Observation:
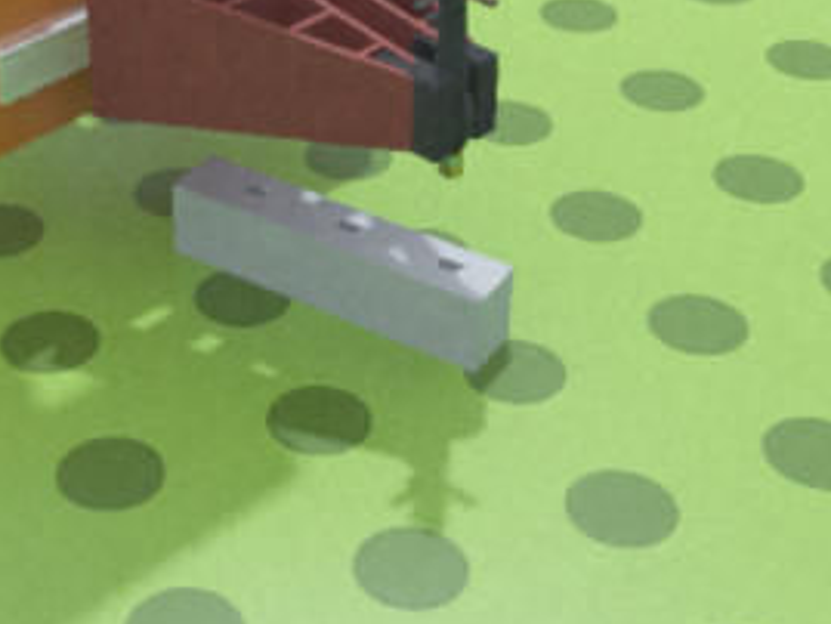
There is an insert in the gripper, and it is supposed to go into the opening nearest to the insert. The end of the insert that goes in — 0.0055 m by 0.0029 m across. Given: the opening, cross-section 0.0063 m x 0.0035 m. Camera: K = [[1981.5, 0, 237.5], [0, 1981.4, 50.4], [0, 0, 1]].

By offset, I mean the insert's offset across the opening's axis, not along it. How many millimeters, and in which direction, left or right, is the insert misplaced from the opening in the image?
1.5 mm, left
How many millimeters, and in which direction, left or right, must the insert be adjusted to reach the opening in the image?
1.5 mm, right
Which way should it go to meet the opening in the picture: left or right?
Right
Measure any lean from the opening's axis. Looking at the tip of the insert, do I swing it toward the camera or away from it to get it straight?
Toward
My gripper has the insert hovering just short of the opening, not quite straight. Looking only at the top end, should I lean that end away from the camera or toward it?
Away from the camera.
